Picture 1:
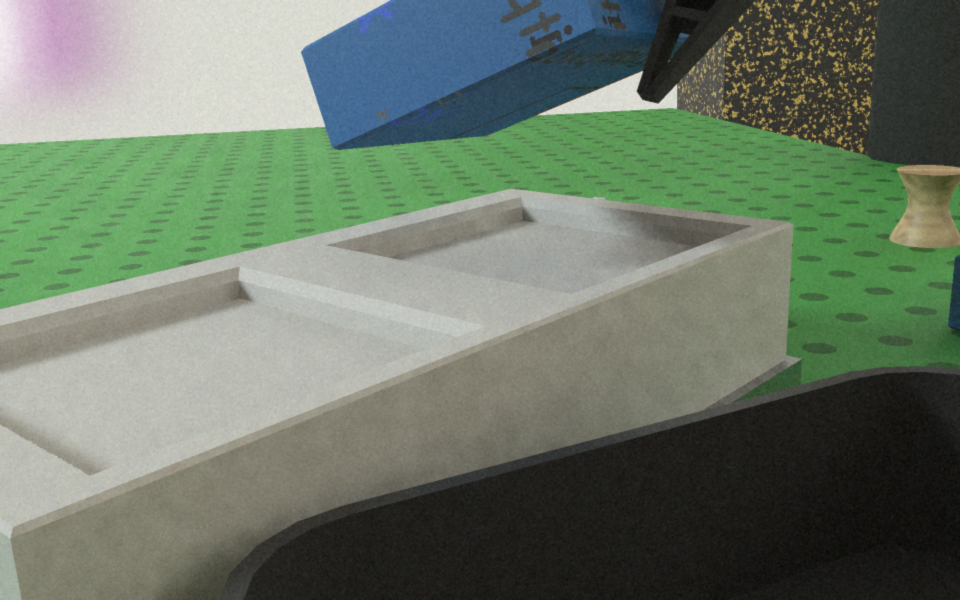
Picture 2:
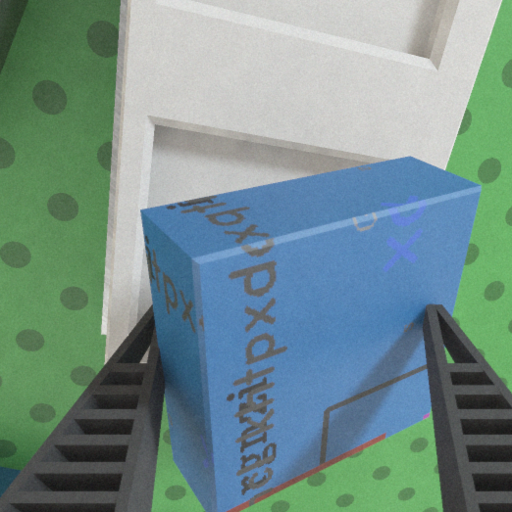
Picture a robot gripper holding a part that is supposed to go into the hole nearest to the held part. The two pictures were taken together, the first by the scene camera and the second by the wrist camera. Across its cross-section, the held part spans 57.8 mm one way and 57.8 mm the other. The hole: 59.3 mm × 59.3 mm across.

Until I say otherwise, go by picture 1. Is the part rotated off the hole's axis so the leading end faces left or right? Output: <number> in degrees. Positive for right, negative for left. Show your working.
Leading end at [530, 94]
10 mm back along its center line: [515, 46]
If it were straight, that would be at [529, 43]
The difference has a component of 14.7 px left
At about 5.08 px/mm, that's 14.7 / 5.08 = 2.9 mm
Its back end leans asin(2.9 / 10) = 17° that way, so its leading end points right
Answer: 17
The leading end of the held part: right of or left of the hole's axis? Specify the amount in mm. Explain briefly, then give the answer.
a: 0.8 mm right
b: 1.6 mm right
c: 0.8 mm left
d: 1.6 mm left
Leading end at [530, 94], hole at [541, 235]
Gap along the axis ≈ 29.0 mm
Pushed straight in, it lands at [533, 237]
Its miss has a component of 7.6 px left
Scale that way ≈ 4.82 px/mm
Offset = 7.6 / 4.82 = 1.6 mm
Answer: d
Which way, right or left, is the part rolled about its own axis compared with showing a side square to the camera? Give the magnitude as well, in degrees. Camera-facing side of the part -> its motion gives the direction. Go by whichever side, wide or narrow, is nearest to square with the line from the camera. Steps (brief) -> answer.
Across its leading end, its midline runs from [421, 142] to [658, 39]
Square to the camera, that would run from [397, 140] to [667, 47]
So it's rolled about 26° left
Answer: Left, 26°
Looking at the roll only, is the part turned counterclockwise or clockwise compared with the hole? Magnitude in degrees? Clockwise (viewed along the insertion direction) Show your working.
Across its leading end, its midline runs from [421, 142] to [658, 39]
Matched to the hole, that would run from [438, 139] to [643, 40]
So it's rolled about 12° counterclockwise
Answer: Counterclockwise, 12°
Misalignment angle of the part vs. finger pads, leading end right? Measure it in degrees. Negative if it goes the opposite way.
34
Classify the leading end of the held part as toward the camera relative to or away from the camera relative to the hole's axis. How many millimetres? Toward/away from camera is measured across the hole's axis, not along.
Toward, 1.9 mm
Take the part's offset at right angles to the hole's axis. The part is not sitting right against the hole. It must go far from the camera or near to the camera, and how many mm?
Far from the camera, by 1.9 mm.
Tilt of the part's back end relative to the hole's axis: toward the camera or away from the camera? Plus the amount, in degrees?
Away, 14°
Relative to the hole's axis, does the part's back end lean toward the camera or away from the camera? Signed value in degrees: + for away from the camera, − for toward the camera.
14
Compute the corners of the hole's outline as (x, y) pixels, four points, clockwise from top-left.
[339, 244], [522, 198], [739, 226], [569, 289]
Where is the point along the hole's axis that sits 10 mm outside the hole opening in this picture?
[540, 187]
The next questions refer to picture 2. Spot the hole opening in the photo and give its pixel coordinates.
[262, 265]
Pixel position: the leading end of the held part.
[286, 310]
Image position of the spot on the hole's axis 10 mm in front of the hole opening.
[269, 282]
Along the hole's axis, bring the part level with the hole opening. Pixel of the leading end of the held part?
[264, 256]
